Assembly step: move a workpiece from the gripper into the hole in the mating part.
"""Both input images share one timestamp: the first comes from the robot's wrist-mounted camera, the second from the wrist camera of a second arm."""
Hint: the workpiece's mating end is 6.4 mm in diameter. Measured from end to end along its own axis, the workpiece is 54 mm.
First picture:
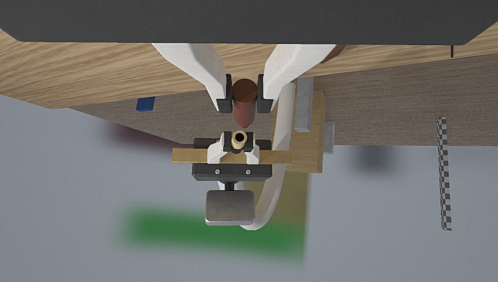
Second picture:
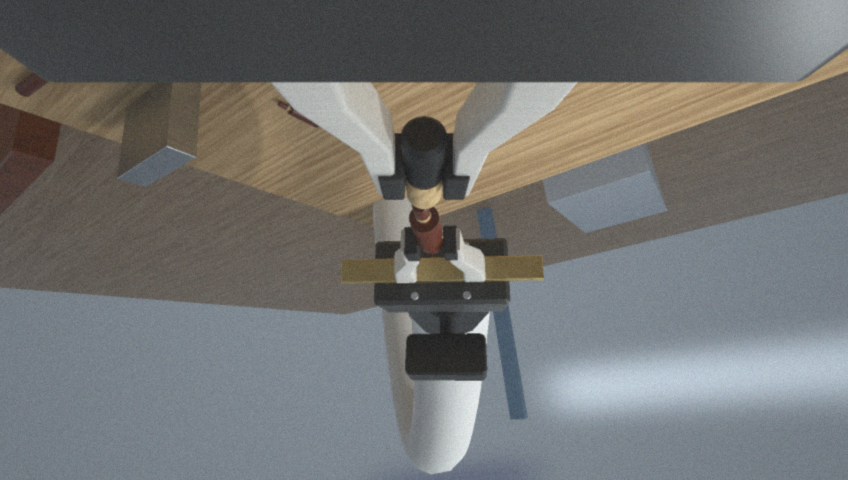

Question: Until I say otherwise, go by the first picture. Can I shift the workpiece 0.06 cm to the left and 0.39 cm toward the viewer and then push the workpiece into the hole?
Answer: No. Tilt the workpiece's tail end 5 degrees to the right and 2 degrees away from the viewer, pivoting on its tip. Then make that move, and guide it straight in.

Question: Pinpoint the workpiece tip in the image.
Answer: (244, 124)

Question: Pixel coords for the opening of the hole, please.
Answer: (239, 137)

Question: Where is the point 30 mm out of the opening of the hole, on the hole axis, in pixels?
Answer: (243, 125)

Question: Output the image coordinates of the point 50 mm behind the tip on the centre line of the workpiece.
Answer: (244, 94)

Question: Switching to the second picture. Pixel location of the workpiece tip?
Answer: (419, 204)

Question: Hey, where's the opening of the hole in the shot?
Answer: (423, 192)

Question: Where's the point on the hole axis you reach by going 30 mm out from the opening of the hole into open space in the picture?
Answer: (423, 219)

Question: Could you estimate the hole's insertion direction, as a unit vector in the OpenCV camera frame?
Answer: [0.00, -0.25, -0.97]

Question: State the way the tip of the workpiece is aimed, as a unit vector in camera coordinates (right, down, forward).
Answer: [-0.10, -0.27, -0.96]

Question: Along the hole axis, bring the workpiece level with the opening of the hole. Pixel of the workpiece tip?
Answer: (418, 182)

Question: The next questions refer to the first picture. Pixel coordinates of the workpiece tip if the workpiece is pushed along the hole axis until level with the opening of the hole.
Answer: (241, 133)

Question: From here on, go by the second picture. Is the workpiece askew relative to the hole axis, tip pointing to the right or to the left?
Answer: left

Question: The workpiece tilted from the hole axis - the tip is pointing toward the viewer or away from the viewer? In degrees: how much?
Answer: away, 1 degree
